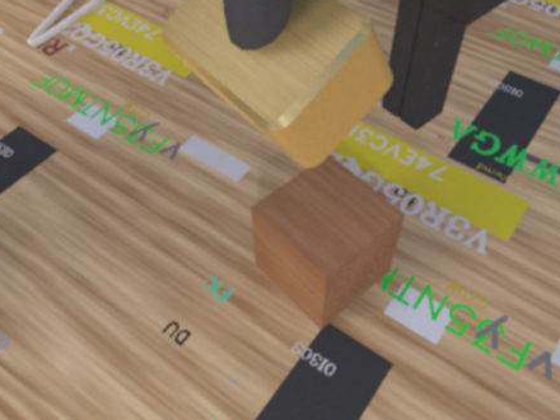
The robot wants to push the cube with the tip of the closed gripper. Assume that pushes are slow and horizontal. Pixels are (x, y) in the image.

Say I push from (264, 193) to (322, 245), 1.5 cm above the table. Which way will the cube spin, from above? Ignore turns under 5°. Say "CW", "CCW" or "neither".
neither
